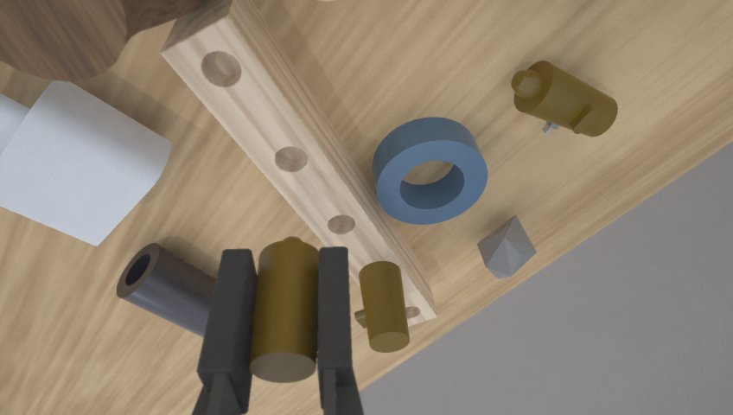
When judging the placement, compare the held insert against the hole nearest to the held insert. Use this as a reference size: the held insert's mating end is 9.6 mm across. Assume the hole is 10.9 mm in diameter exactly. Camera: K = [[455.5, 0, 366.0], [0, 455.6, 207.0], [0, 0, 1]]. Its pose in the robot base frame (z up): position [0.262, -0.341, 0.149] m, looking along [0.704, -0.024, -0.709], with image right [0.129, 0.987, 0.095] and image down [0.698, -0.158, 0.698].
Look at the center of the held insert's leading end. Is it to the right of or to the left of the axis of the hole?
right

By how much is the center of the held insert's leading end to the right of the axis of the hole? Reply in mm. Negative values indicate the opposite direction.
1.3

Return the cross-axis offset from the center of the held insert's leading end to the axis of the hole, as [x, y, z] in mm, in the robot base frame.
[-9.7, 1.3, 0.0]

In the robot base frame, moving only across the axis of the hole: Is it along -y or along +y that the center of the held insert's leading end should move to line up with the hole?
+y

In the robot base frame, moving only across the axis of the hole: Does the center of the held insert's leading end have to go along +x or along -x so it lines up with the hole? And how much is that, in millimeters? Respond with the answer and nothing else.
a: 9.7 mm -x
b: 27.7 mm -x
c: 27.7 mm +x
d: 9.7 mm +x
a

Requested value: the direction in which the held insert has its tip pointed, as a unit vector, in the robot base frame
[0.01, 0.04, -1.00]

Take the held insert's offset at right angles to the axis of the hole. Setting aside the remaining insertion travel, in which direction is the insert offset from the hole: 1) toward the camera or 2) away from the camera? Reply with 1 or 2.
2

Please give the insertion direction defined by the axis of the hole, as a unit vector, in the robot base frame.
[0.00, 0.00, -1.00]
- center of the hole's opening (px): (291, 159)
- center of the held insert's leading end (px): (292, 243)
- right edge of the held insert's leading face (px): (303, 243)
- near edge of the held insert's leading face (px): (292, 236)
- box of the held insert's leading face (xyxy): [282, 236, 303, 250]
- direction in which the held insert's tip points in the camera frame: [-0.06, -0.70, 0.71]
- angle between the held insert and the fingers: 0 degrees
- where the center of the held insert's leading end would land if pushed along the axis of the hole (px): (294, 181)
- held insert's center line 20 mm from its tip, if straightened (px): (291, 298)
